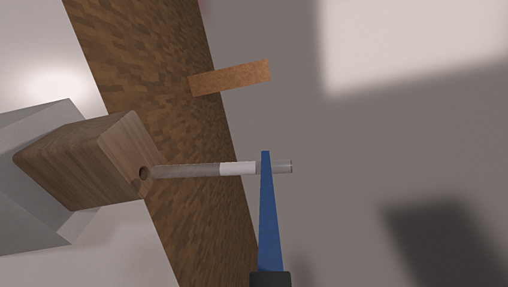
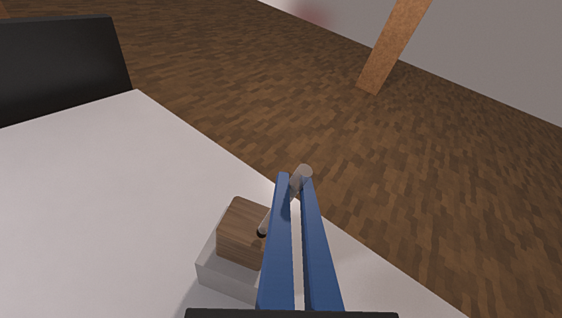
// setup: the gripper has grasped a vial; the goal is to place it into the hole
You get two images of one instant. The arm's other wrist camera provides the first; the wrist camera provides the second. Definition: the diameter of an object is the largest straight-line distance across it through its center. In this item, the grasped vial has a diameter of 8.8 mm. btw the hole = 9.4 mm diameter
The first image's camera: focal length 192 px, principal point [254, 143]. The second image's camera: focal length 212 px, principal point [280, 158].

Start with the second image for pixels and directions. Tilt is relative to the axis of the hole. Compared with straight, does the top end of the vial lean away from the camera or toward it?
toward
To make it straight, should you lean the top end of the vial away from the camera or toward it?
away
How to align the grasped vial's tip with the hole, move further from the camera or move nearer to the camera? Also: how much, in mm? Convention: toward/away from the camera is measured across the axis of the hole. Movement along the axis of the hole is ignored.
0.6 mm further
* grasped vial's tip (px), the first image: [154, 172]
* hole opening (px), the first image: [144, 173]
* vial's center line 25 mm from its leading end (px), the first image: [189, 170]
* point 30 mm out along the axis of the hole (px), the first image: [185, 166]
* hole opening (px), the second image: [261, 232]
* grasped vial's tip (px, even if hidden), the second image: [262, 229]
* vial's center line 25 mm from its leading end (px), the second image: [270, 218]
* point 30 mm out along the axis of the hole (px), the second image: [267, 216]
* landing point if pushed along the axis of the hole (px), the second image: [261, 233]
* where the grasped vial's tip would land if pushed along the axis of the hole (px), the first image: [143, 174]
